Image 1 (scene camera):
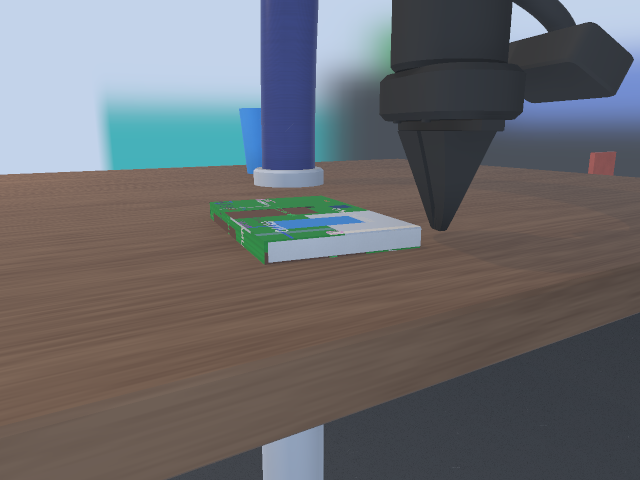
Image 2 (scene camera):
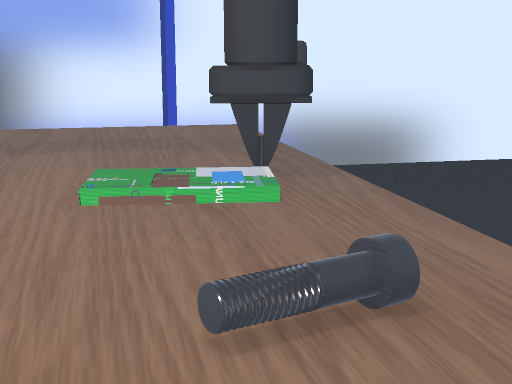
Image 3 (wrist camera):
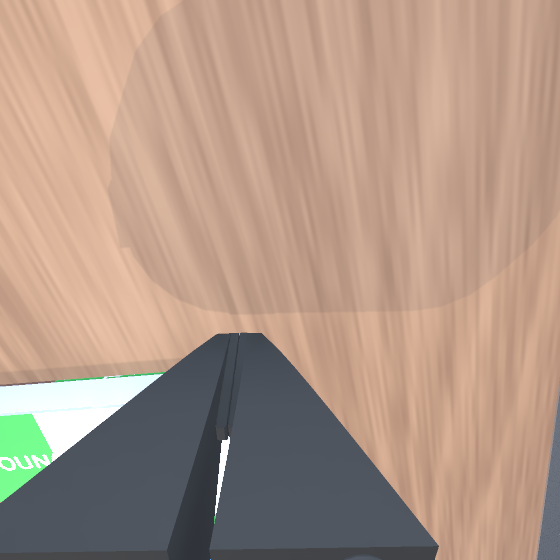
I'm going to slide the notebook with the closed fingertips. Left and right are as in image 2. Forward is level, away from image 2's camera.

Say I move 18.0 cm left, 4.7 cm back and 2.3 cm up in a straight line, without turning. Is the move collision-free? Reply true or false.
true
